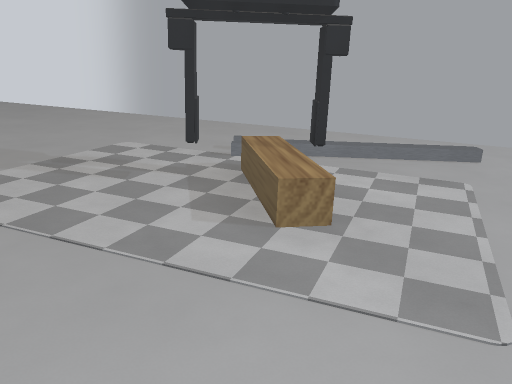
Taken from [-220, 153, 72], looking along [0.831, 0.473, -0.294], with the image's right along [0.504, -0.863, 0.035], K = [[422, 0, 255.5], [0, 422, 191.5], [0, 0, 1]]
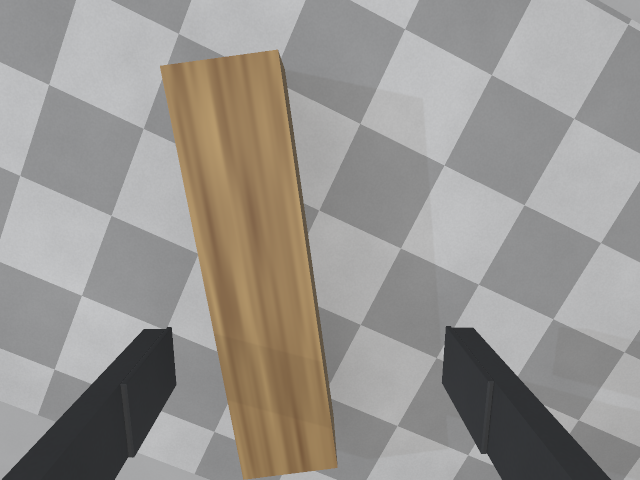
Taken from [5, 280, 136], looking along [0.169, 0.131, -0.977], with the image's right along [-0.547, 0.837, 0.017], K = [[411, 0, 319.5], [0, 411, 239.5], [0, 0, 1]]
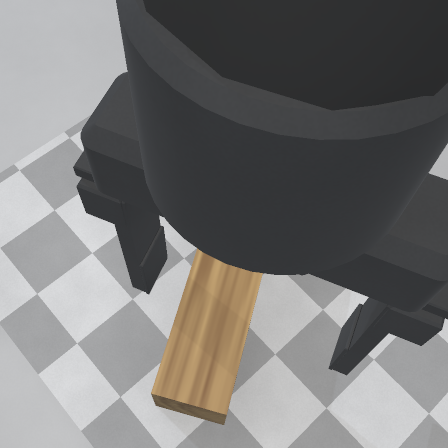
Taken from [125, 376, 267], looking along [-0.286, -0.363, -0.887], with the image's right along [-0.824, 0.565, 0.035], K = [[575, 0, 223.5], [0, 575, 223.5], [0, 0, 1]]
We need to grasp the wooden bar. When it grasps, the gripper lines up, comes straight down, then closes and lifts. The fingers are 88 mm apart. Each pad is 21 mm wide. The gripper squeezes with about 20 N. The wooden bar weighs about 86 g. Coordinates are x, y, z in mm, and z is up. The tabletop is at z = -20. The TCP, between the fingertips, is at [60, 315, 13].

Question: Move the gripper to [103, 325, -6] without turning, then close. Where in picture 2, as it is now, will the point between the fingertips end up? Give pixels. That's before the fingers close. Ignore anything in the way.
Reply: [273, 428]

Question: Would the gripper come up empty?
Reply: No.

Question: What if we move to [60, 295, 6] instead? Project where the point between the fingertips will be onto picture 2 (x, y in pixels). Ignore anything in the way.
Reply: [261, 316]

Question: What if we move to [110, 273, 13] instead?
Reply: [123, 407]

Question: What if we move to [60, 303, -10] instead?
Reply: [283, 310]

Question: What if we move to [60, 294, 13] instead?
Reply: [255, 323]

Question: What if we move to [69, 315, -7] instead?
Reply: [297, 348]
